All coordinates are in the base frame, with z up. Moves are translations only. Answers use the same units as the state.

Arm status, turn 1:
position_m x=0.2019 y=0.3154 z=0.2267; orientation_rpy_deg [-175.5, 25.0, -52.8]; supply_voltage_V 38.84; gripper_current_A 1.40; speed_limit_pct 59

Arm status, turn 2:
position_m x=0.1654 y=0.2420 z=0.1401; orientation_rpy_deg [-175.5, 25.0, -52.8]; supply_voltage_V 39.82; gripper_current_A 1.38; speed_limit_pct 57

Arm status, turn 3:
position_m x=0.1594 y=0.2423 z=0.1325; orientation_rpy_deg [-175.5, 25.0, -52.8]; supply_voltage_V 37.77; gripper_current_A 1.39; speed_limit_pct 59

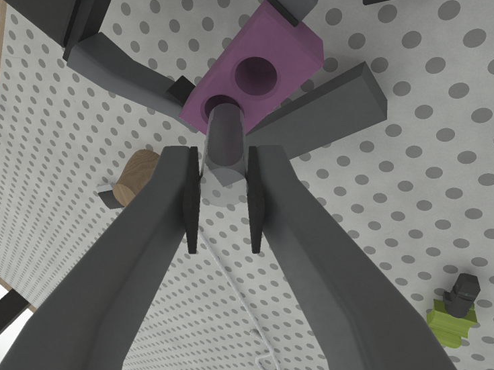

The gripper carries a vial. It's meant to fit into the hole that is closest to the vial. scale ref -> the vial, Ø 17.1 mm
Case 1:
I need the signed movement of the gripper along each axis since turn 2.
x=-0.0060 y=0.0003 z=-0.0076
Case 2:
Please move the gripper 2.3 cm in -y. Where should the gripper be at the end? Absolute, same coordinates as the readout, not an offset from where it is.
x=0.1594 y=0.2193 z=0.1325
